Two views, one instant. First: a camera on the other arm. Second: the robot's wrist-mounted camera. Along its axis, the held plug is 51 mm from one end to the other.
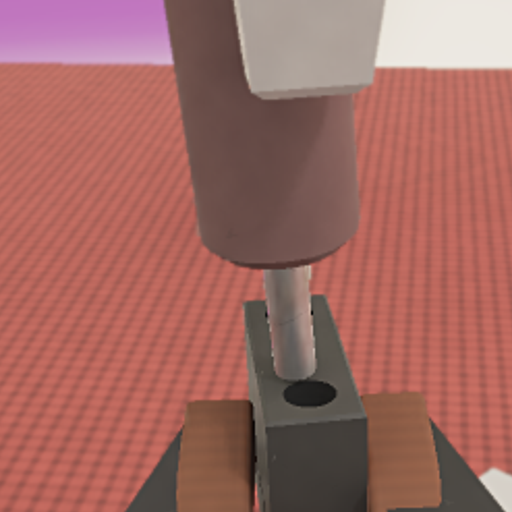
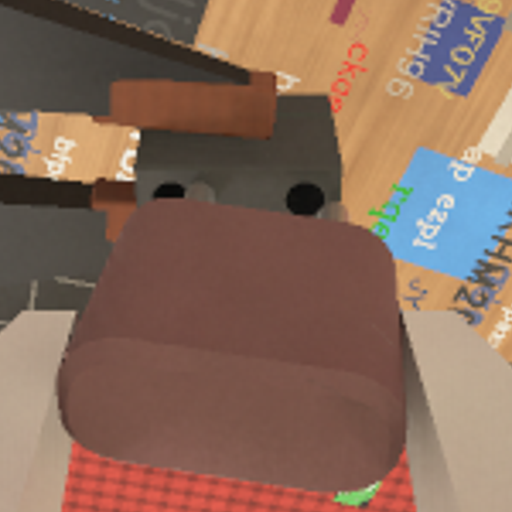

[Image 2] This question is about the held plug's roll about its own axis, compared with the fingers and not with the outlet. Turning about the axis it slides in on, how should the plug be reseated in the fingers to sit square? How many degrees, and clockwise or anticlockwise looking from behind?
6 degrees anticlockwise

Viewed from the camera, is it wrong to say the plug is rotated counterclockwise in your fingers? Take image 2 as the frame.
Yes

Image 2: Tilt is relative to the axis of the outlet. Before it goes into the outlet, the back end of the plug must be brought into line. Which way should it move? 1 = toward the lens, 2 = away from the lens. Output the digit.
2

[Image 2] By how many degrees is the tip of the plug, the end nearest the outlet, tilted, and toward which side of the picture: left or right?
6° to the right

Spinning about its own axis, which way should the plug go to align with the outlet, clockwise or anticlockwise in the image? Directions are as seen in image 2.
It should go anticlockwise.

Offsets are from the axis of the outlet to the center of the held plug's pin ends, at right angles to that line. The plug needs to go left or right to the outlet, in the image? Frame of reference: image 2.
Left

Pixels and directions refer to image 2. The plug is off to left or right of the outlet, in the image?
Right
